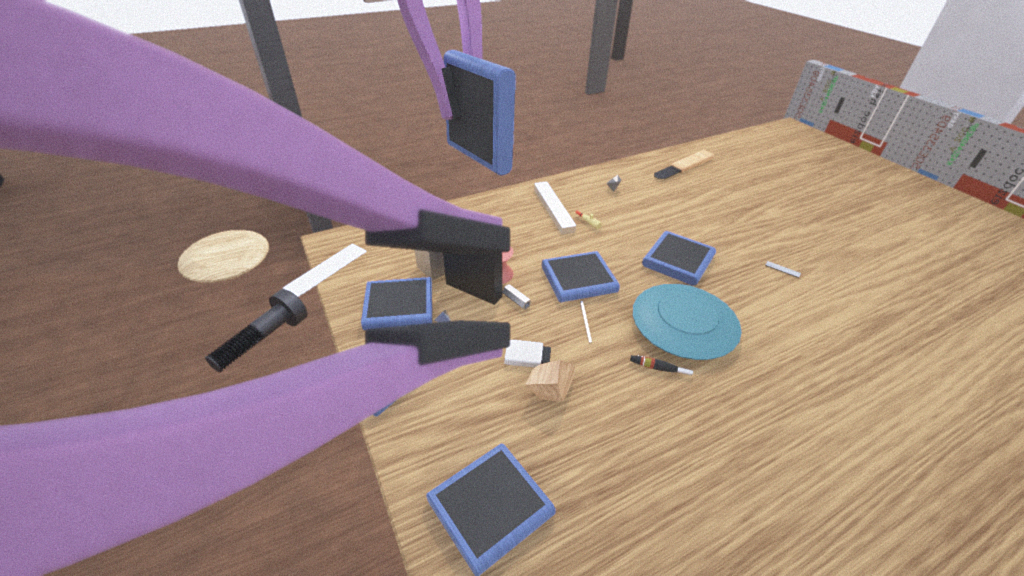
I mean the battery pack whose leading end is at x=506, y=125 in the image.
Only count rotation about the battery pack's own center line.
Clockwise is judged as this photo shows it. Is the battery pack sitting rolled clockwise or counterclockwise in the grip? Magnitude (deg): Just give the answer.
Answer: clockwise, 4.4 deg
